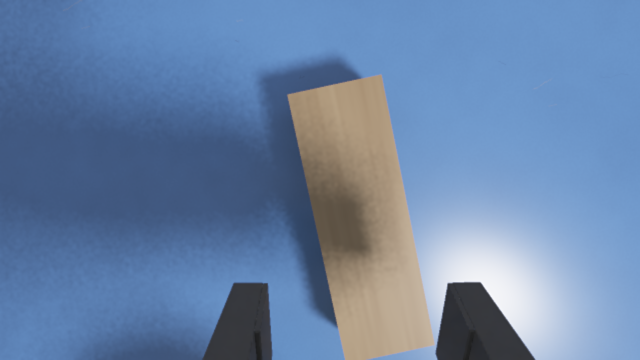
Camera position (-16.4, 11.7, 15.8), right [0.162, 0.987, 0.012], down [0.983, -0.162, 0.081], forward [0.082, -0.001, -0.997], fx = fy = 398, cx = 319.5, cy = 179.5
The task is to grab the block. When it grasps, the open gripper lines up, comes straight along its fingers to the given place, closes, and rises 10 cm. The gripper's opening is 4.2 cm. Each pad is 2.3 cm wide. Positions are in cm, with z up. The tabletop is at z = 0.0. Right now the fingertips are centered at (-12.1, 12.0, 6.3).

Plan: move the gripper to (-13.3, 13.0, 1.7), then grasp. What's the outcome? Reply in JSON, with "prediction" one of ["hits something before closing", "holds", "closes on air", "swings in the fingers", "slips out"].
{"prediction": "holds"}
